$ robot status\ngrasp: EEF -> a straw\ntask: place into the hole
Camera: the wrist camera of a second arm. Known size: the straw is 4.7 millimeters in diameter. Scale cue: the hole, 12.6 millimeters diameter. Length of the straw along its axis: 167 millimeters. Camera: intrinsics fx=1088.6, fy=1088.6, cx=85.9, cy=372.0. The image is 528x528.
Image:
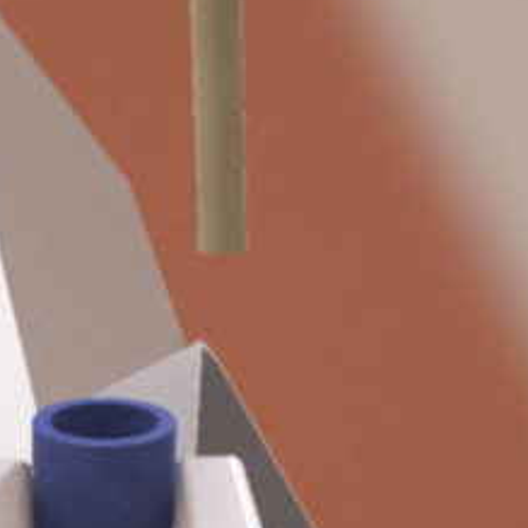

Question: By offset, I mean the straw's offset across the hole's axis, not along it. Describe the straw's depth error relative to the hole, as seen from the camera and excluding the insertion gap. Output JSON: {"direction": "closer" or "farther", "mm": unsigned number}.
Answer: {"direction": "closer", "mm": 6.4}
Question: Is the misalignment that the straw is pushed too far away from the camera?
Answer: No
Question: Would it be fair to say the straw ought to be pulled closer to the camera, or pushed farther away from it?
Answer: pushed
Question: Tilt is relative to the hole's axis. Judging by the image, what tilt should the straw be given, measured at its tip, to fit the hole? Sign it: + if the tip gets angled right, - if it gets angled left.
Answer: -4°
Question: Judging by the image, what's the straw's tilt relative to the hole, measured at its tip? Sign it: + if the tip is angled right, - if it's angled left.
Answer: 4°
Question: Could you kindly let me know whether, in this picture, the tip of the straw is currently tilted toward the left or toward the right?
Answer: The tip is tilted toward the right.
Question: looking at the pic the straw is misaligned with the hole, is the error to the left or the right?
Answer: to the right
